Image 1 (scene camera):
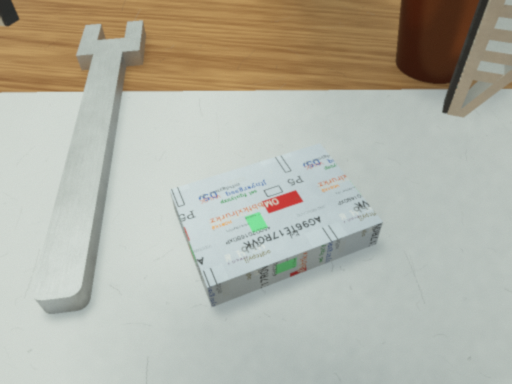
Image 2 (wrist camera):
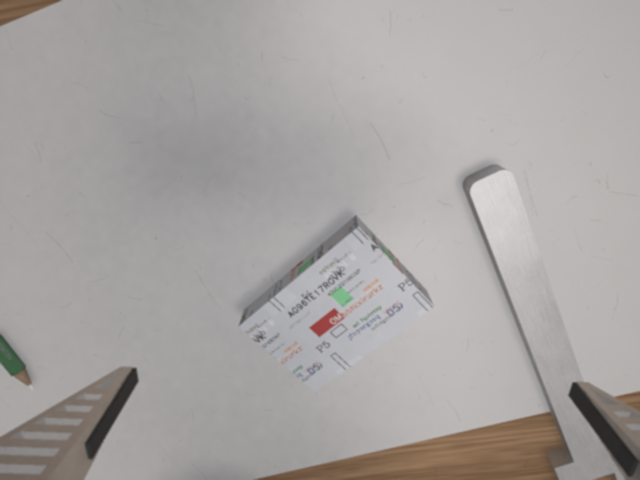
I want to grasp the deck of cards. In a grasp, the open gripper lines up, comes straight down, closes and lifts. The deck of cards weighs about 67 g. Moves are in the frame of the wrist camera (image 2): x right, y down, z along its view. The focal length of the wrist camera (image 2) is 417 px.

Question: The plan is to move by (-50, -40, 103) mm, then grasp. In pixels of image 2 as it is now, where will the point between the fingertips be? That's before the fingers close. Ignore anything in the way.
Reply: (236, 230)

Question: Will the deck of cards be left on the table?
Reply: Yes.
